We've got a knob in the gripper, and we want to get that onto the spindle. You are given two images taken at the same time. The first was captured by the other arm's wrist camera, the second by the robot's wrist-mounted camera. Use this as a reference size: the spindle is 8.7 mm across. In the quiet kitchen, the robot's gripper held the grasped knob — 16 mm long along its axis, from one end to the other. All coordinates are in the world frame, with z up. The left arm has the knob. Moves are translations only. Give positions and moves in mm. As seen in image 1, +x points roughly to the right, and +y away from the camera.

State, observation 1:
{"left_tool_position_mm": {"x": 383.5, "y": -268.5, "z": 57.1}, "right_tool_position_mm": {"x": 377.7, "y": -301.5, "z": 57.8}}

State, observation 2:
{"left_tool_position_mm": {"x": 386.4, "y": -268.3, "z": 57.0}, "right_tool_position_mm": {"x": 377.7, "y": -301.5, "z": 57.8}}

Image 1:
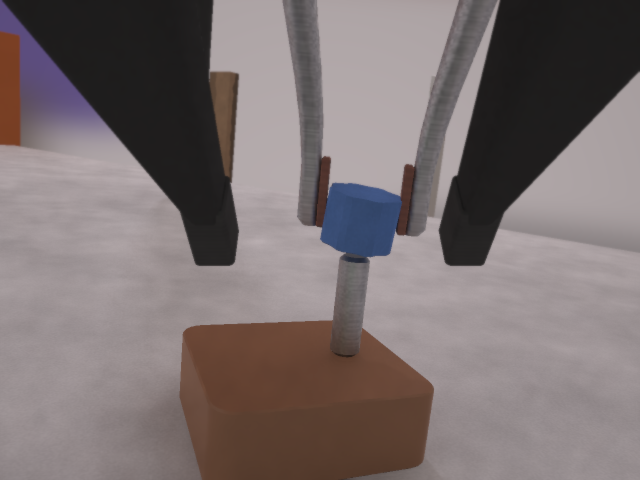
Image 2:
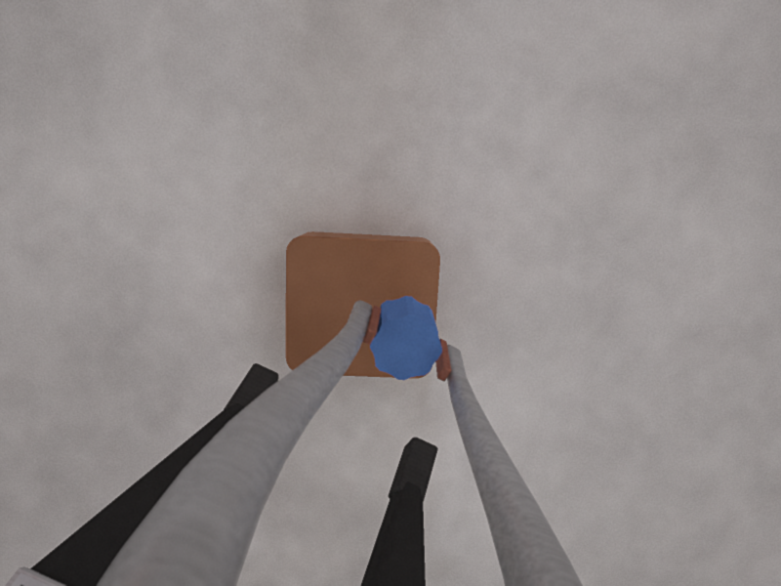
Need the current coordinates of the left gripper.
{"x": 386.4, "y": -268.3, "z": 57.0}
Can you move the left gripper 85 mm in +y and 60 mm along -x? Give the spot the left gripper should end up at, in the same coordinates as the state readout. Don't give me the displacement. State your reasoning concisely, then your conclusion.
Now at {"x": 386.4, "y": -268.3, "z": 57.0}
Move by {"x": -60.0, "y": 85.0, "z": 0.0}
x: 386.4 - 60.0 = 326.4
y: -268.3 + 85.0 = -183.3
z: 57.0 + 0.0 = 57.0
=> {"x": 326.4, "y": -183.3, "z": 57.0}
